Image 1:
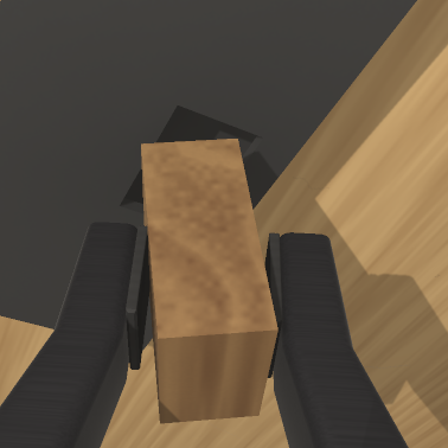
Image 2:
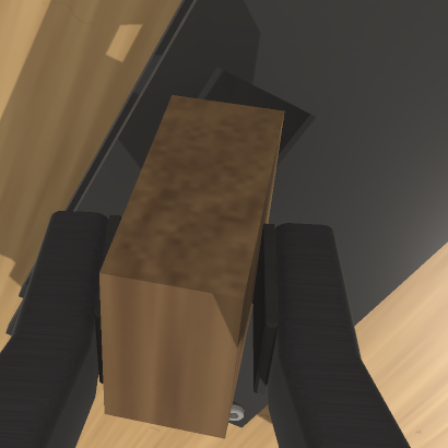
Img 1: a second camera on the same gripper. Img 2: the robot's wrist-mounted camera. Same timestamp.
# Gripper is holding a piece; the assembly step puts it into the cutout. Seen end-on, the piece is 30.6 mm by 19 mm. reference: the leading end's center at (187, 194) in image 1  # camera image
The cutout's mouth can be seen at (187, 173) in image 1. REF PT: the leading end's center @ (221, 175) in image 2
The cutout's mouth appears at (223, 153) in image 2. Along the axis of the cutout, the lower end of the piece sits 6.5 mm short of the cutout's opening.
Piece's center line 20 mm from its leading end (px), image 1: (198, 269)
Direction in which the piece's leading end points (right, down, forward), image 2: [0.23, -0.66, 0.71]
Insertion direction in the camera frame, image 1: [0.00, -0.76, 0.65]
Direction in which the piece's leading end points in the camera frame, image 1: [-0.09, -0.79, 0.61]
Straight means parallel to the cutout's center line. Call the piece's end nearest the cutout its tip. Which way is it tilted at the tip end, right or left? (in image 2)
right
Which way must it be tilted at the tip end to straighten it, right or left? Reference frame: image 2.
left
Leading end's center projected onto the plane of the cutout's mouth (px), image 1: (187, 173)
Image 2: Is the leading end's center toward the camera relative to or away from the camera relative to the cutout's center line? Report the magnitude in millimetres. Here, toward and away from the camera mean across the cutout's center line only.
0.1 mm toward
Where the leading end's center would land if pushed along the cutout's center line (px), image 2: (224, 153)
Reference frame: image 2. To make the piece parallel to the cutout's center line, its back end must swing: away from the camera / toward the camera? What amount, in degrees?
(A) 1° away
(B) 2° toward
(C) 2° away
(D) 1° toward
C
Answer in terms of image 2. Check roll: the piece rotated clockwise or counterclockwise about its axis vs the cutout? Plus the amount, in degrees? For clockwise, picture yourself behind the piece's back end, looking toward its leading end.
25° counterclockwise
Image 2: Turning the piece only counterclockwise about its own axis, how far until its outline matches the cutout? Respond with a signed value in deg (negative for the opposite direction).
-25
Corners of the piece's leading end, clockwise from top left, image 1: (140, 143), (237, 138), (227, 238), (145, 243)
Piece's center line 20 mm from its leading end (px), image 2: (199, 249)
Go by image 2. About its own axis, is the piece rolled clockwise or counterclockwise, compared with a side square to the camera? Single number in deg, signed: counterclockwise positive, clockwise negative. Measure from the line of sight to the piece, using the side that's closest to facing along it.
+9
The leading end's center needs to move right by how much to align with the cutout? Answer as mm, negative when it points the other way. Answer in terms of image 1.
+0.1
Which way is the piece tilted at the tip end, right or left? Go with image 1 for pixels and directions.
Left
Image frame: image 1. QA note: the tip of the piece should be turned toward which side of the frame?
Right
